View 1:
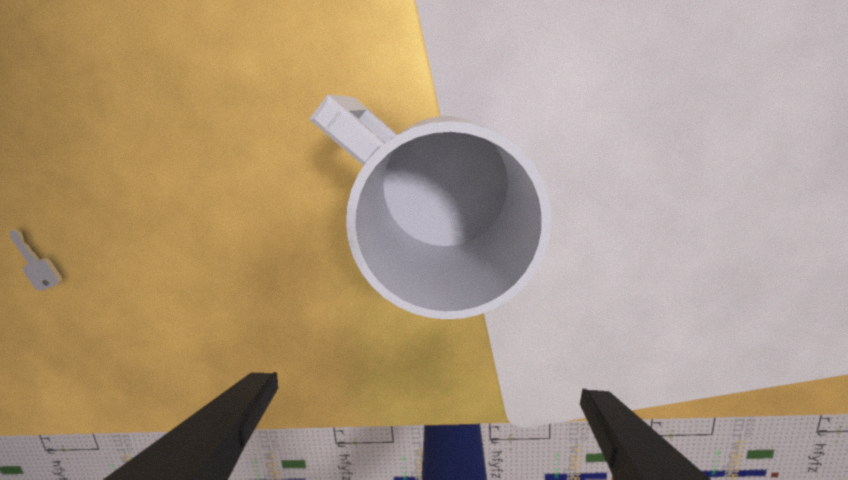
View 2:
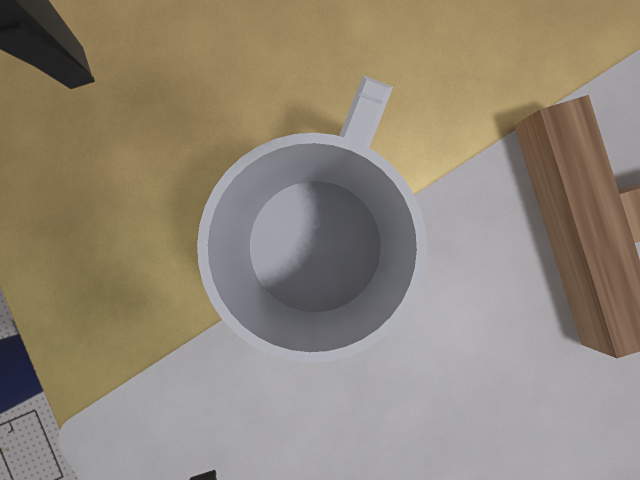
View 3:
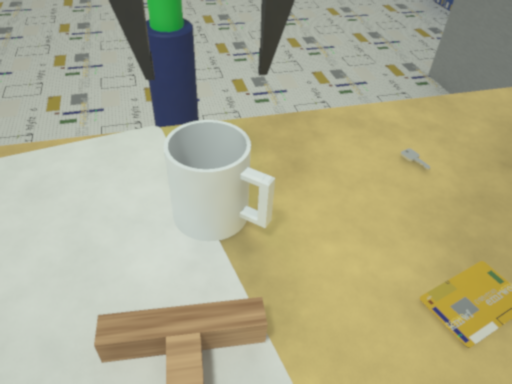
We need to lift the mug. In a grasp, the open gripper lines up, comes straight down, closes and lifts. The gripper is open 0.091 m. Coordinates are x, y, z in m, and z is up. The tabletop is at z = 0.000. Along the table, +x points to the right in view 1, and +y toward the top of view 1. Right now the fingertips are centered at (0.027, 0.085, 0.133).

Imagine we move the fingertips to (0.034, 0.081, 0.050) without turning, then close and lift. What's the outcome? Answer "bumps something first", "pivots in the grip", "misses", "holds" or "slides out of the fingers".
slides out of the fingers

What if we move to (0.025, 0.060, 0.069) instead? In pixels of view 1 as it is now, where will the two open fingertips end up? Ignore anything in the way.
(329, 341) and (526, 351)

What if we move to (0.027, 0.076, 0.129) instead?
(286, 396) and (572, 411)
